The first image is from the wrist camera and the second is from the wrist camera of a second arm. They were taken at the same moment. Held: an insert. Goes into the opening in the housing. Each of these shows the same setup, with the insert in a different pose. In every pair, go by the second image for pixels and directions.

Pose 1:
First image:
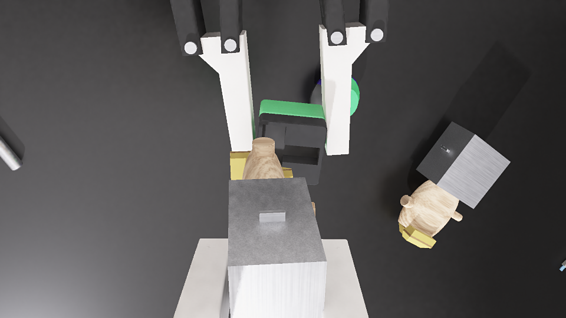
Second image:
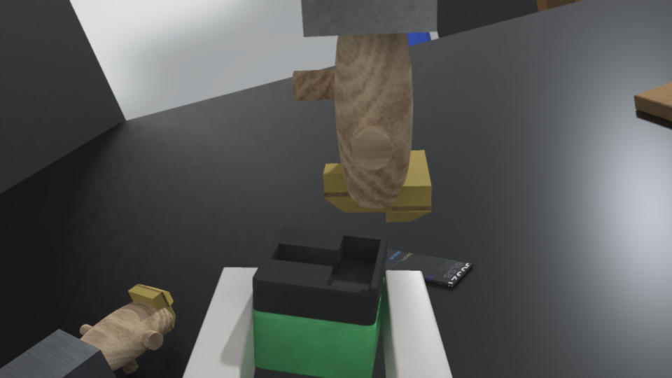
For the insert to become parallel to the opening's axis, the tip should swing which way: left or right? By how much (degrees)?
Left, 5.1°
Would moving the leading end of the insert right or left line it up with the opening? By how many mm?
Left, 11.1 mm
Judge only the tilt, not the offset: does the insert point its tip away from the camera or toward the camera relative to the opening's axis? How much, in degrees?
Toward, 0.3°
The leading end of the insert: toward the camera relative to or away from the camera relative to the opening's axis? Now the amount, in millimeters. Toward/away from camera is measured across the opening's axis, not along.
Away, 1.1 mm
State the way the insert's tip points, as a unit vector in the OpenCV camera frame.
[0.05, 0.93, 0.37]

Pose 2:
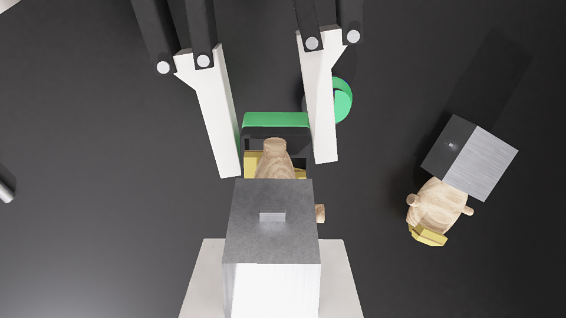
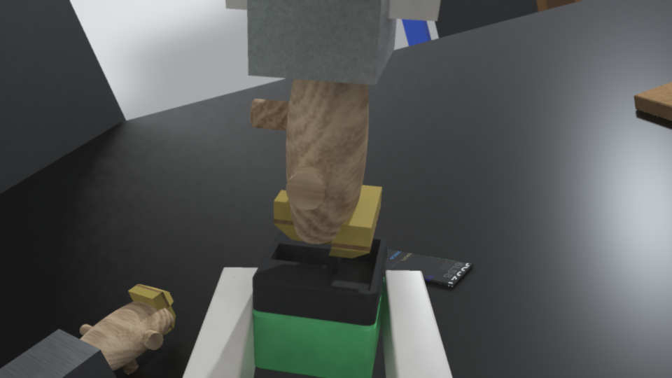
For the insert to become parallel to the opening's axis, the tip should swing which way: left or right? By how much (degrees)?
0.0°
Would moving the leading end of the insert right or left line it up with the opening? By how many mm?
0.0 mm
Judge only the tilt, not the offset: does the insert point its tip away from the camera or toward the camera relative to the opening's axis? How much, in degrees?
0.0°
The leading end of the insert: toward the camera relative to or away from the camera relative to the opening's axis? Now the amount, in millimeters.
0.0 mm
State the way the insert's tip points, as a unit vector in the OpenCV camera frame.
[-0.04, 0.92, 0.38]
